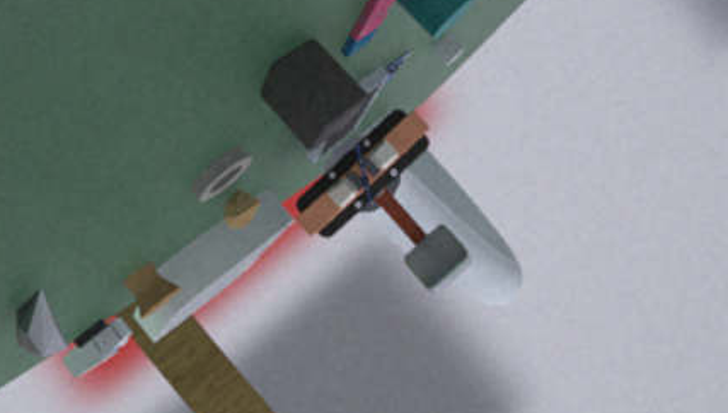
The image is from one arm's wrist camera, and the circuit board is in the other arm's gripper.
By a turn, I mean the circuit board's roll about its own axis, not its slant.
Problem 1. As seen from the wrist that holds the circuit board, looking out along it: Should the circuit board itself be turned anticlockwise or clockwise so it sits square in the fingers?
Clockwise
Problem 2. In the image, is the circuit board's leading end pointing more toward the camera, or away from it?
Toward
